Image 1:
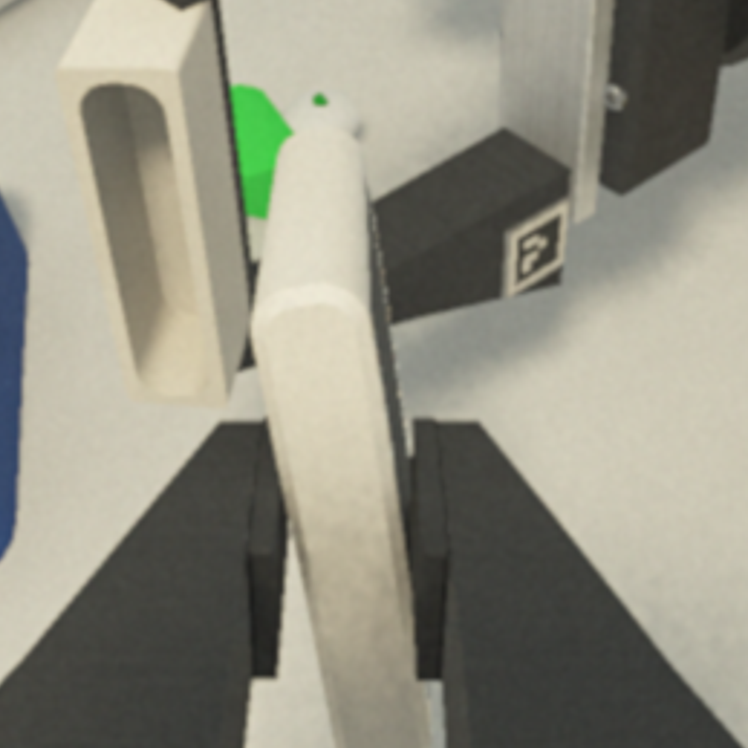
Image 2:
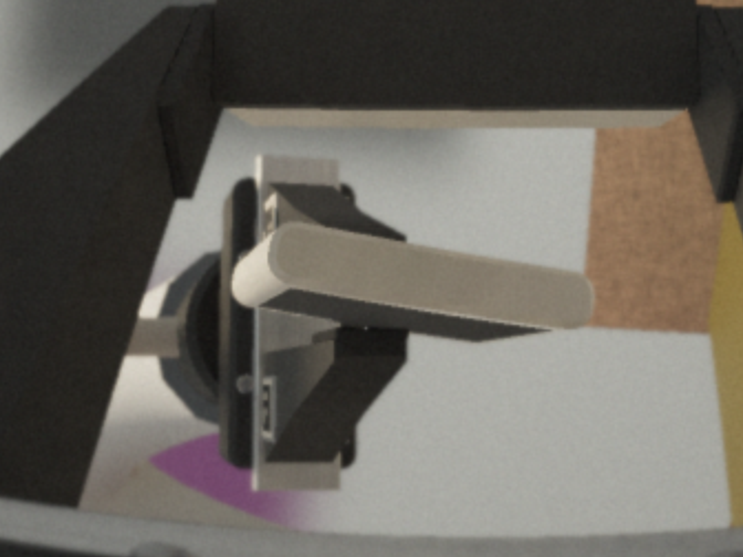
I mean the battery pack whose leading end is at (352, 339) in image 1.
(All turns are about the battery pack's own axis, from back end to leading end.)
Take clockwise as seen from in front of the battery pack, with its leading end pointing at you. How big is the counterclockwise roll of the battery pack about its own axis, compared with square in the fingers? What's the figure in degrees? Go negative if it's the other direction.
-9
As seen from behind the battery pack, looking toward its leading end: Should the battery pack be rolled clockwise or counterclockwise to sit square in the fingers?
clockwise
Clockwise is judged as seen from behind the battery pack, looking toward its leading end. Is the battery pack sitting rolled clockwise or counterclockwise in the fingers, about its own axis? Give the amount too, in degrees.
counterclockwise, 9 degrees
